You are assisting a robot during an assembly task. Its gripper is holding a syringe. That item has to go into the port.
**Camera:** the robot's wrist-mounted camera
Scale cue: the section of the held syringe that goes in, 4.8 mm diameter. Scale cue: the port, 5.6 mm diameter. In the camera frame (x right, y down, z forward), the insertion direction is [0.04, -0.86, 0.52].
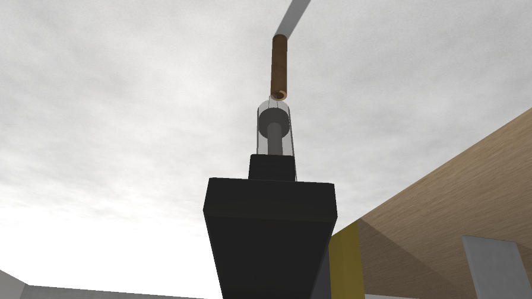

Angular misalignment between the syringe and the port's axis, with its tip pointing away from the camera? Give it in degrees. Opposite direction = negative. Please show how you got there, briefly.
If it were straight, the syringe would be seen about 50° from end-on
It's seen about 34° from end-on
Its tail end leans 50 - 34 = 16° closer to the camera, so its tip points farther from the camera
So: 16

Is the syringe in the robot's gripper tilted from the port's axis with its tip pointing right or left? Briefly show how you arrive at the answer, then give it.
Tip at (272, 97)
30 mm back along its center line: (274, 135)
If it were straight, that would be at (271, 147)
The difference has a component of 3.2 px right
At about 2.23 px/mm, that's 3.2 / 2.23 = 1.4 mm
Its tail end leans asin(1.4 / 30) = 3° that way, so its tip points left
So: left

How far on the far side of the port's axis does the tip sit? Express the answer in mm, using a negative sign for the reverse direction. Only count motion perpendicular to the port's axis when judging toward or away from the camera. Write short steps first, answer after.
Tip at (272, 97), port at (278, 95)
Gap along the axis ≈ 0.9 mm
Pushed straight in, it lands at (272, 95)
Its miss has a component of 0.0 px farther from the camera
Scale that way ≈ 1.29 px/mm
Offset = 0.0 / 1.29 = 0.0 mm
So: 0.0
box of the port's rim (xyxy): [273, 92, 284, 99]
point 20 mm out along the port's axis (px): (277, 128)
